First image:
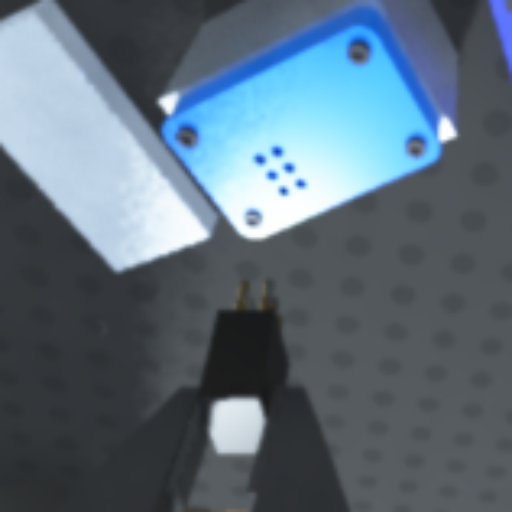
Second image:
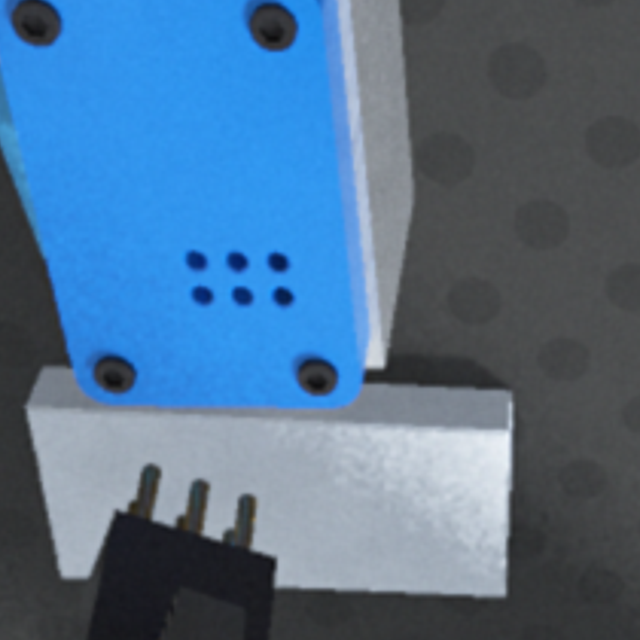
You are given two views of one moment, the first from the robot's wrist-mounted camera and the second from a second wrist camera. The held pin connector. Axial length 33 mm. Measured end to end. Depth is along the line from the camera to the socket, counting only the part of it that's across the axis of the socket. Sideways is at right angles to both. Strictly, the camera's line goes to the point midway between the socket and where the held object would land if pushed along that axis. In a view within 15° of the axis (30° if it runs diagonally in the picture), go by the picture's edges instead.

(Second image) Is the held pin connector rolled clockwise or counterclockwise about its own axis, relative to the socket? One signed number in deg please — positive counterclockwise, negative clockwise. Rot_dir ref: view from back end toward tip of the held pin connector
-25.5

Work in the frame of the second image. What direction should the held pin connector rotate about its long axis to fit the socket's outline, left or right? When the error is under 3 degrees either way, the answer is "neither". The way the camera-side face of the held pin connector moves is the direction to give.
Left

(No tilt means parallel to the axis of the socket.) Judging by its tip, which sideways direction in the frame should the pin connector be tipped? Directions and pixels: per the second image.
Right

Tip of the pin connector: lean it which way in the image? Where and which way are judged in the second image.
Right

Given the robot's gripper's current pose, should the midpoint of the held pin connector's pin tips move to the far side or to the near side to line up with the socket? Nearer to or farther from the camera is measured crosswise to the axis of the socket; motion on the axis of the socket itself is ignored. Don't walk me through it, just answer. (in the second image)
Far side

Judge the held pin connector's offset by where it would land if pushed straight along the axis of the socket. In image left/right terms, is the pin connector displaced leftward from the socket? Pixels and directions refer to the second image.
No

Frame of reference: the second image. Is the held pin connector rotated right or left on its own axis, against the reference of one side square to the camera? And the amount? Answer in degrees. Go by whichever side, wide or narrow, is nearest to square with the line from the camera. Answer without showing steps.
Right, 9.9 degrees
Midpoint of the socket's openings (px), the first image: [280, 172]
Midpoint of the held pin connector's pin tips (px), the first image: [262, 301]
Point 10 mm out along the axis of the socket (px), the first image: [273, 194]
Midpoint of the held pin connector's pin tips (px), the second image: [192, 503]
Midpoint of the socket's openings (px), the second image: [238, 279]
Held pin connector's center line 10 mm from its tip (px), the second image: [182, 566]
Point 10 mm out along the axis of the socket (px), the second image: [225, 324]
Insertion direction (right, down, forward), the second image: [-0.02, -0.67, 0.74]
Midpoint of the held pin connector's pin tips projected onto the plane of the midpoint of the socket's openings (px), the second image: [262, 261]
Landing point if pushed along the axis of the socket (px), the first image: [297, 178]
